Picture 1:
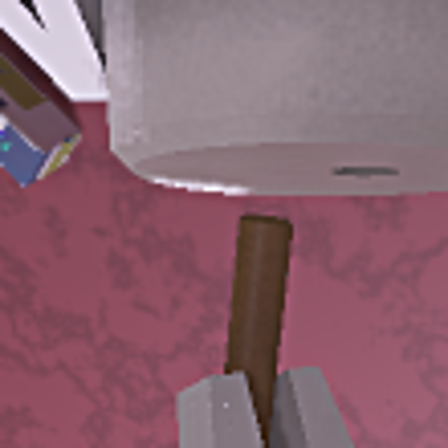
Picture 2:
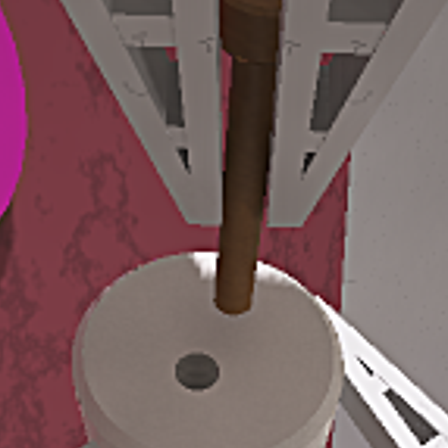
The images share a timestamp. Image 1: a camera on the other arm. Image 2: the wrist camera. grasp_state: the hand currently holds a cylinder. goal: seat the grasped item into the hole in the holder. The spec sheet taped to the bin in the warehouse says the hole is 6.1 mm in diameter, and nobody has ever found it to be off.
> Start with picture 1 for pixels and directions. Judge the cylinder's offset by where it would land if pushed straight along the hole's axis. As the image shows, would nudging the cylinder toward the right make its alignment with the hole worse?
No
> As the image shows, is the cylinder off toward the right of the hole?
No
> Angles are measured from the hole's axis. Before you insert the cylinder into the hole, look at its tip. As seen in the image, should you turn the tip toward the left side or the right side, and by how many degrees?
The left side, 8 degrees
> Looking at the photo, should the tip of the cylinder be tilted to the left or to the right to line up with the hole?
To the left.
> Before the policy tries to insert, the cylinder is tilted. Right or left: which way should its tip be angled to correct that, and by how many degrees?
Left, 8 degrees
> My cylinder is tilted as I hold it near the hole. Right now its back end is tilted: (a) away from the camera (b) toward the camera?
a
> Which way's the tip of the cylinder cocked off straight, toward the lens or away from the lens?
Toward
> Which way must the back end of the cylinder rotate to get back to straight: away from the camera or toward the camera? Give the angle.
Toward the camera, 6°
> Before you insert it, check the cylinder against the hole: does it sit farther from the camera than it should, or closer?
Farther
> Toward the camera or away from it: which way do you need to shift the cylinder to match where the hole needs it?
Toward
